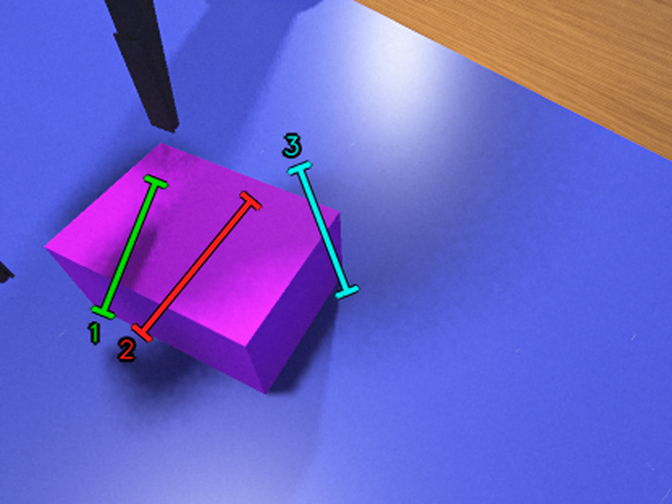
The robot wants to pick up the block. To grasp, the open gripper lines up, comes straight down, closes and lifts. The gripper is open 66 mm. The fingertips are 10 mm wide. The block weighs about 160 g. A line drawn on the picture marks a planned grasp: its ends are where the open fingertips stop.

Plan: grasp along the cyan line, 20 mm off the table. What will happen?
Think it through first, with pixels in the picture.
Open fingertips: (299, 168) and (347, 292)
Way in: clear.
The fingers overlap it by 18 mm from their tips.
They meet a corner or a slope.
That's too steep for friction to hold.
Answer: It slips out as the fingers close.
